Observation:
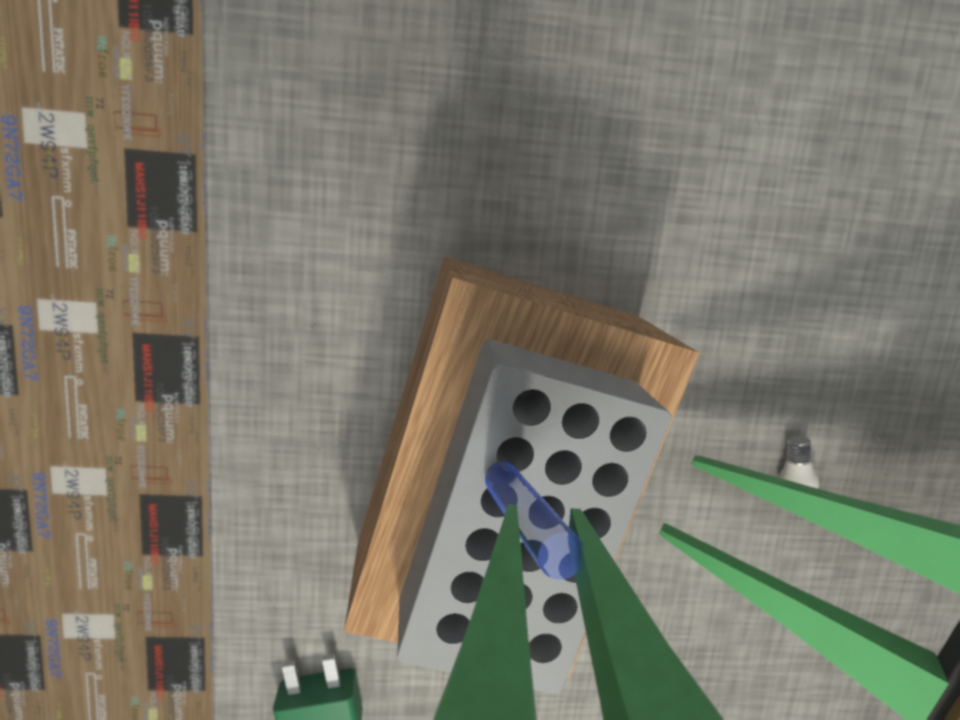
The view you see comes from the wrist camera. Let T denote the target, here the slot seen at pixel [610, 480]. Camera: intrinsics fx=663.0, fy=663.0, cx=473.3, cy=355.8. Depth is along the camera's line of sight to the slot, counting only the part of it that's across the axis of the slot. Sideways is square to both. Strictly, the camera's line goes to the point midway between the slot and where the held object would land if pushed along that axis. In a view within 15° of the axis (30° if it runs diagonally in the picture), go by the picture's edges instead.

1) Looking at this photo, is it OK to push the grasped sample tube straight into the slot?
No. Swing the grasped sample tube's back end 9° to the left and 6° further from the camera, pivoting on its tip. Move the grasped sample tube 35.2 mm to the right and 19.8 mm further from the camera. Then guide it straight in.
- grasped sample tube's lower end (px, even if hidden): (501,477)
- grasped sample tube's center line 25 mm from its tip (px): (518,499)
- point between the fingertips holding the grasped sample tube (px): (542,521)
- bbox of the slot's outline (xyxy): [592, 462, 628, 496]
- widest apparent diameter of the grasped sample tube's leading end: 31 px
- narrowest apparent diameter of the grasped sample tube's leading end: 29 px
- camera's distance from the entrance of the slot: 25.1 cm
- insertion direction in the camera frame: [-0.09, -0.25, 0.96]
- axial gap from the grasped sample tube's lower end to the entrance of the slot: 1.1 mm
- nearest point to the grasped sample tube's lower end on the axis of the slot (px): (611,481)
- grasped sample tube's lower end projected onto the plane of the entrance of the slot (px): (500,476)
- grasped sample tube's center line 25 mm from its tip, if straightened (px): (511,511)
